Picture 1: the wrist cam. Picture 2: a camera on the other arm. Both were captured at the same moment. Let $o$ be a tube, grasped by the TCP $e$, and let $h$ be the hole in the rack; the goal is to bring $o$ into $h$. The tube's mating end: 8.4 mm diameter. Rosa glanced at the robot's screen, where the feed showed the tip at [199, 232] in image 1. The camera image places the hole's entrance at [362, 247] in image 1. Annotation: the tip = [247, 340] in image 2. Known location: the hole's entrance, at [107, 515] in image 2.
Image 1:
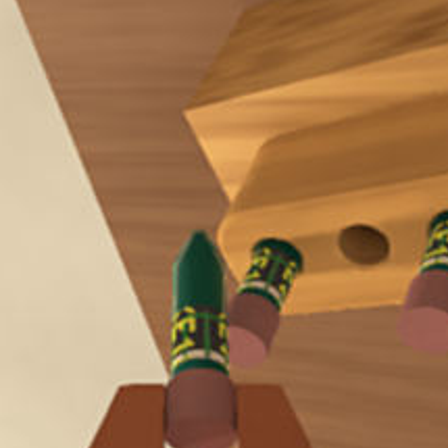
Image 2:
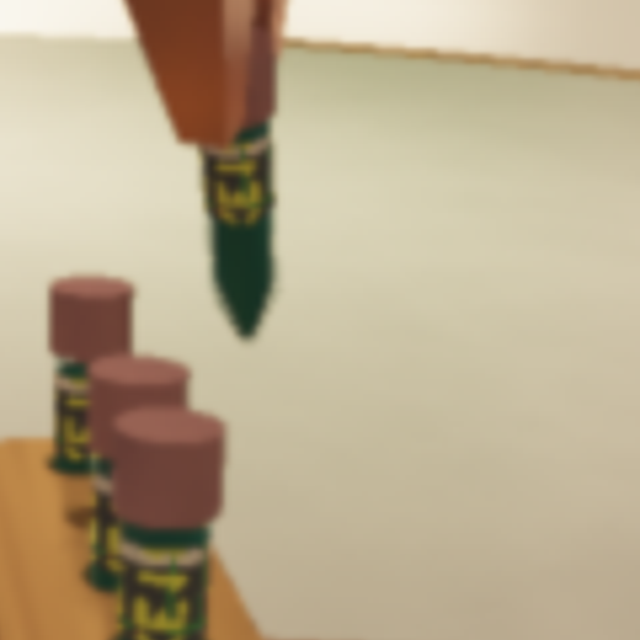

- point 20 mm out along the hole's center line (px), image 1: [332, 329]
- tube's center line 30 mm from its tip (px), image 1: [200, 380]
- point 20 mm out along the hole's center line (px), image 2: [113, 344]
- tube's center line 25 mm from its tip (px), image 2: [236, 160]
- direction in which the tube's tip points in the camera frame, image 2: [0.08, 0.74, 0.66]
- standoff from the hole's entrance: 15.3 mm
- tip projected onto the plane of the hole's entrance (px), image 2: [240, 458]
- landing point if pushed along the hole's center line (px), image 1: [230, 173]
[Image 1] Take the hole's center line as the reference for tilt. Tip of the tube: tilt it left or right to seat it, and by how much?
Right by 20°
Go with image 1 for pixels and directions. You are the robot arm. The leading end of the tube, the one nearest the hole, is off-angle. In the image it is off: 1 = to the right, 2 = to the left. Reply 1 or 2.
2
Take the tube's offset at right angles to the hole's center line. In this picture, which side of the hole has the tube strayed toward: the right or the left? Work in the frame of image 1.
It has strayed toward the left.
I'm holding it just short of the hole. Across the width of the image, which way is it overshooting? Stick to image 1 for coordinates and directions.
To the left.
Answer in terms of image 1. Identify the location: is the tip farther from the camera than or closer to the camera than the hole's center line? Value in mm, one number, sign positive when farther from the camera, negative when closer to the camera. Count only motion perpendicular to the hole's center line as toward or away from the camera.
-2.7
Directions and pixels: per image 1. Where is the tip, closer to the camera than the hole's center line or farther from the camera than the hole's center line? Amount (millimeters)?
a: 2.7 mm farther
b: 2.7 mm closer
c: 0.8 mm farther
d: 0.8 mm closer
b
